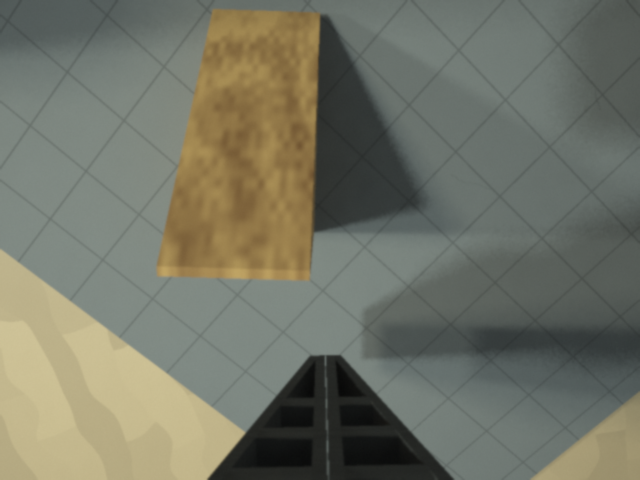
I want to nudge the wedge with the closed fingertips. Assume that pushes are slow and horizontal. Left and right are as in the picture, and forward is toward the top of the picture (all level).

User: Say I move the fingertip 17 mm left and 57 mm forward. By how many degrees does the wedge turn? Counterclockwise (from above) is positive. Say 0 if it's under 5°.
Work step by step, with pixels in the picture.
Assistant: The push goes from [326, 384] to [258, 177].
In the picture, it goes mostly up.
The center of mass is at [259, 161]. Projected to the push's height, it's at [254, 161].
The push's line passes through the center of mass.
Pushing up, through the center of mass, slides it with almost no turn.
Answer: 0
